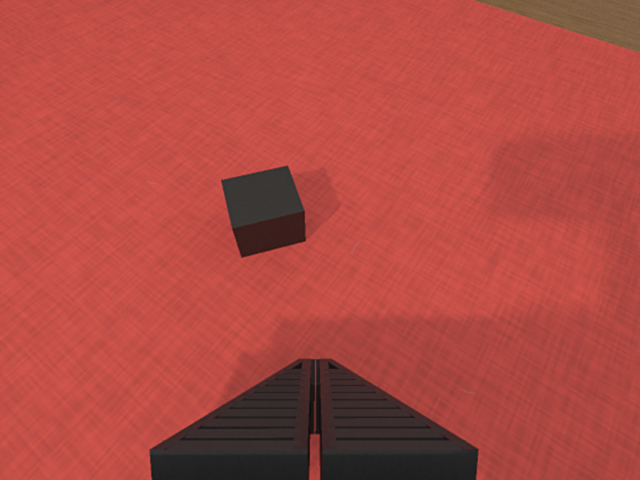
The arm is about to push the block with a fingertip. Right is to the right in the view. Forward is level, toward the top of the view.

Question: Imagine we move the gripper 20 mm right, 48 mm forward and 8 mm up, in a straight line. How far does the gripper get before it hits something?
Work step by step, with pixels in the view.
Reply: Path of the gripper's tip: (315, 381) to (367, 246)
Height above the table: 7 mm to 15 mm
Nothing is in the way.
Answer: All the way
